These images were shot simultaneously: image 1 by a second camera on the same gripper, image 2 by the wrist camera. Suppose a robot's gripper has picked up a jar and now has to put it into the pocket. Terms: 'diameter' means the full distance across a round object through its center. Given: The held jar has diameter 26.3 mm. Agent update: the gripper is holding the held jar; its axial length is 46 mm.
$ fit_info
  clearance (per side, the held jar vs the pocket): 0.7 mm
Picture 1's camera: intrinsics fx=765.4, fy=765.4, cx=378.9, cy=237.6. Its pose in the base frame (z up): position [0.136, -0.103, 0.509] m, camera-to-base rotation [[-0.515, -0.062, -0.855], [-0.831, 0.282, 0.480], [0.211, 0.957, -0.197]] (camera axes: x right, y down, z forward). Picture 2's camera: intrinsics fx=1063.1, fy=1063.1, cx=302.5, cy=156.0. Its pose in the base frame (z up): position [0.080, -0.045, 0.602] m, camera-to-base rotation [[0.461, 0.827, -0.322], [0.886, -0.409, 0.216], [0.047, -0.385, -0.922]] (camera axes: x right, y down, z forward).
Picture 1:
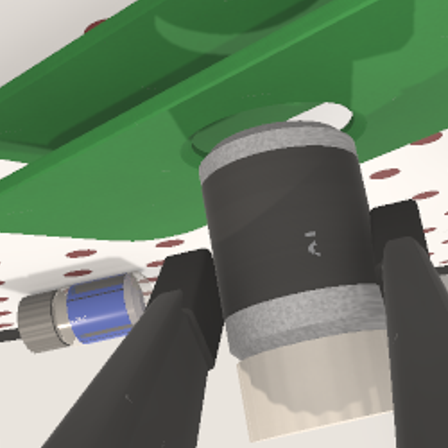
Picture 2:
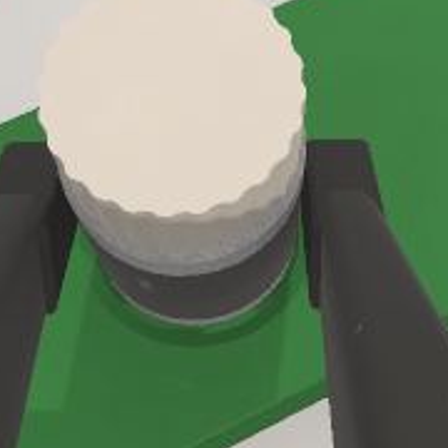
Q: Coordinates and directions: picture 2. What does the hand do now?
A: It's lined up and straight, so guide it straight in.
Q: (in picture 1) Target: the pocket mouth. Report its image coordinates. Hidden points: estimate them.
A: [275, 141]
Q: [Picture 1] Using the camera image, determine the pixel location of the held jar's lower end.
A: [275, 149]
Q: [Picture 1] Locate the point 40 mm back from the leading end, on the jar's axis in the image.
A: [322, 384]
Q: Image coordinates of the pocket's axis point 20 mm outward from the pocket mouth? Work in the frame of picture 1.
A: [298, 255]
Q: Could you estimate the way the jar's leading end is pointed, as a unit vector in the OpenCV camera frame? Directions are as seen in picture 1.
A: [-0.21, -0.95, 0.23]
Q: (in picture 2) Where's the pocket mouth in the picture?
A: [197, 231]
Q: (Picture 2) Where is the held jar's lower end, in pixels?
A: [197, 230]
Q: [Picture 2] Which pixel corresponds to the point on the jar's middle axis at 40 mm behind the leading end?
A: [177, 114]
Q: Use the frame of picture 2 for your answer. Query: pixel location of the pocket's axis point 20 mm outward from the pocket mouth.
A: [190, 177]
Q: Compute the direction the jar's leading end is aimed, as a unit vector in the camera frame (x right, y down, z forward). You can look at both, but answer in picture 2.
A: [-0.04, 0.35, 0.94]
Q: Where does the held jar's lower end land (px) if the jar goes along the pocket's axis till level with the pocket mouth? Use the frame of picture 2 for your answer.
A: [198, 234]
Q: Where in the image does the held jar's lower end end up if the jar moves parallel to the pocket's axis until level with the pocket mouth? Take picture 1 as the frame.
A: [274, 141]
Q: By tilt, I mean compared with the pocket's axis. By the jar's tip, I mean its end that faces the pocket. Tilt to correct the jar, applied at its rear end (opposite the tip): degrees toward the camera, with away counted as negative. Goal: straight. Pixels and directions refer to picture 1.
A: -2°
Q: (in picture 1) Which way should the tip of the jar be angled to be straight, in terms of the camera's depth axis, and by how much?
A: Toward the camera, 2°
